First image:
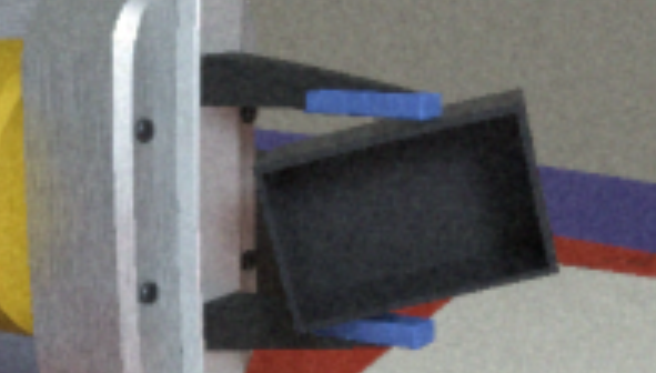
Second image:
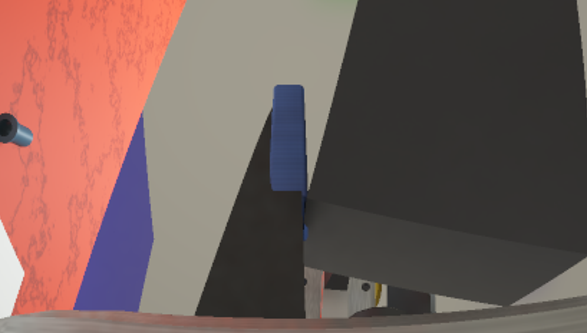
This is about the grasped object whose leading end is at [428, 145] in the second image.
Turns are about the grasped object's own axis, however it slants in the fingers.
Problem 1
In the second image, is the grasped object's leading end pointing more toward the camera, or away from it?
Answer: Away
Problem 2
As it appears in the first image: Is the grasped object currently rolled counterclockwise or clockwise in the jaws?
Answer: Counterclockwise
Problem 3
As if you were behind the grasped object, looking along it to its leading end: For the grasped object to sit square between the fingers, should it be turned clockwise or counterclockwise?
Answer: Counterclockwise
